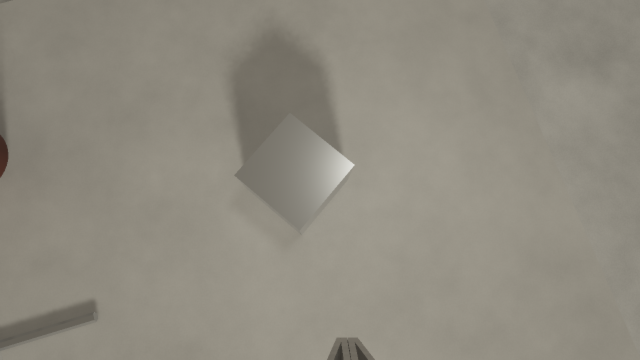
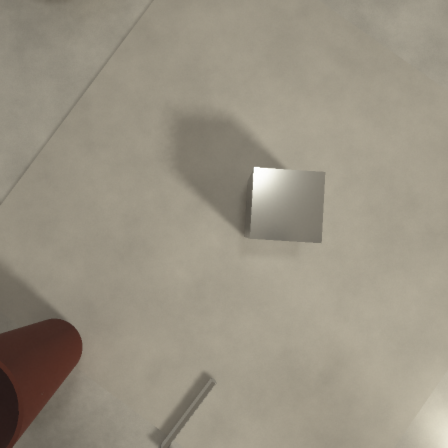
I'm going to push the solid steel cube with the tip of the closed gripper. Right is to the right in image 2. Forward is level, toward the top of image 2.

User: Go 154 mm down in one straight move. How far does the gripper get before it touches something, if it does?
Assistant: All the way
